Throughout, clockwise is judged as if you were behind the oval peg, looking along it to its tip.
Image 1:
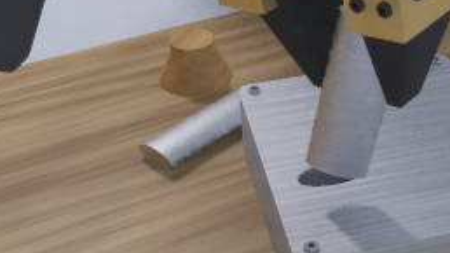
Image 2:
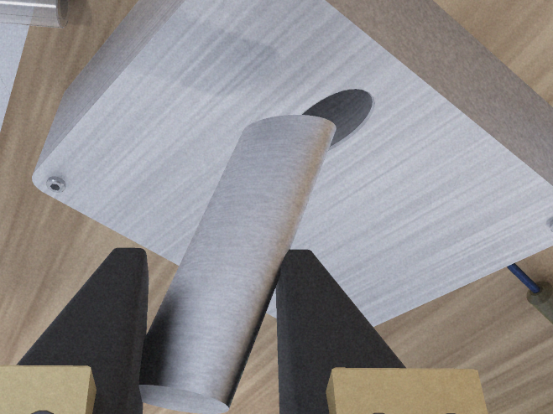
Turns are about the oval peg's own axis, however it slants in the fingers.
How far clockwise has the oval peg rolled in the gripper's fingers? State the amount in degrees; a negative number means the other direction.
-29
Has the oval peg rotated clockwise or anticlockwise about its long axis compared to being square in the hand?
Anticlockwise
